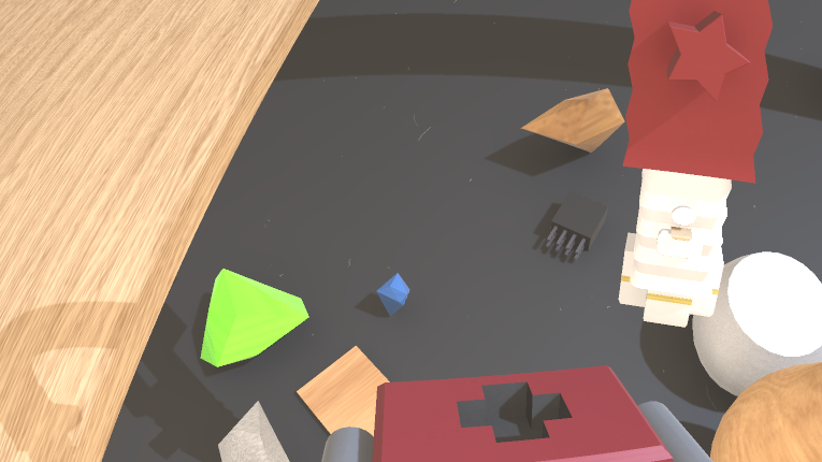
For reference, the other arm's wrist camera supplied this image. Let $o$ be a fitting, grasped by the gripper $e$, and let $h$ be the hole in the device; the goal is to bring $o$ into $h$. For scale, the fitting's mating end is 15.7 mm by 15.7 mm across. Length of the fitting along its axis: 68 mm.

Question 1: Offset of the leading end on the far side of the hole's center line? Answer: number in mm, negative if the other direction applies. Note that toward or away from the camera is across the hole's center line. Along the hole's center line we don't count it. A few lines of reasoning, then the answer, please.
Leading end at (665, 300), hole at (513, 409)
Gap along the axis ≈ 11.5 mm
Pushed straight in, it lands at (659, 362)
Its miss has a component of 56.5 px to the far side
Scale that way ≈ 3.06 px/mm
Offset = 56.5 / 3.06 = 18.5 mm
Answer: 18.5
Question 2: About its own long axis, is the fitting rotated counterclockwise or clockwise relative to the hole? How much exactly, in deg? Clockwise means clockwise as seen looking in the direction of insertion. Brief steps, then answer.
Across its leading end, its midline runs from (622, 293) to (709, 306)
Matched to the hole, that would run from (624, 303) to (704, 296)
So it's rolled about 25° clockwise
Answer: 25° clockwise
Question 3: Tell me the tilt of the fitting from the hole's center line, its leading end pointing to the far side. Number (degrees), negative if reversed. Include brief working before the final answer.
If it were straight, the fitting would be seen about 70° from end-on
It's seen about 60° from end-on
Its tail end leans 70 - 60 = 10° to the near side, so its leading end points to the far side
Answer: 10
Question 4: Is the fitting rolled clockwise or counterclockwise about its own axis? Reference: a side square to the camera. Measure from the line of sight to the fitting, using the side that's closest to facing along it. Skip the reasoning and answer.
Counterclockwise
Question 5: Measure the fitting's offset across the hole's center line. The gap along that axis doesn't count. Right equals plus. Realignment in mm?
-22.6 mm
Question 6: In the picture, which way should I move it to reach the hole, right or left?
left
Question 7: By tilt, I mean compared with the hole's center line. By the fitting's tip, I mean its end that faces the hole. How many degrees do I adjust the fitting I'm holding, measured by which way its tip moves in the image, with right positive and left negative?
3°
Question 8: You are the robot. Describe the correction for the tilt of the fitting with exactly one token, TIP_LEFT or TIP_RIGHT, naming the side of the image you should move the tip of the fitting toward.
TIP_RIGHT
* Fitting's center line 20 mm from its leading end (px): (683, 184)
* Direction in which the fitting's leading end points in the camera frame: [0.06, 0.89, 0.45]
